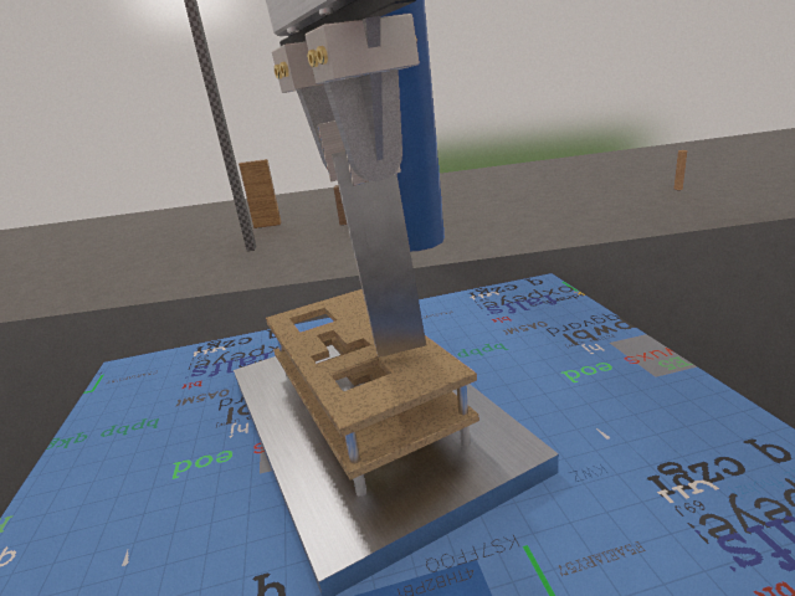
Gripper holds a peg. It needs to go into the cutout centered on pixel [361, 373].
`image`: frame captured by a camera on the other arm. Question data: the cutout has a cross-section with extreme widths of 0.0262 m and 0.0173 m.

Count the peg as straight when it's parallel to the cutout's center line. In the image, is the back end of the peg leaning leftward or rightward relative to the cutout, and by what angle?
Leftward, 4°
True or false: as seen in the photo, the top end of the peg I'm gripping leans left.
True
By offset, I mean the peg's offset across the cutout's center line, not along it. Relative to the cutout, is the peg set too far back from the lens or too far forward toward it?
Too far back from the lens, 8 mm.
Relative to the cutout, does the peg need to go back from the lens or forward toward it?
Forward toward the lens, 8 mm.
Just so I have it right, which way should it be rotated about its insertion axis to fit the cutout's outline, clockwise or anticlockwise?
Anticlockwise
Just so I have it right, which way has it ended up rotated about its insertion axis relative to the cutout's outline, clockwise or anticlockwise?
Clockwise
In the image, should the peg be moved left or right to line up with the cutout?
Left
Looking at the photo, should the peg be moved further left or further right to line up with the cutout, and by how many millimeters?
Further left, 21 mm
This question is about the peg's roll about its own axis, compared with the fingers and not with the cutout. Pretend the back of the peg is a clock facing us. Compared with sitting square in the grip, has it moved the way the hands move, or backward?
It has moved the way the hands move, 21°.
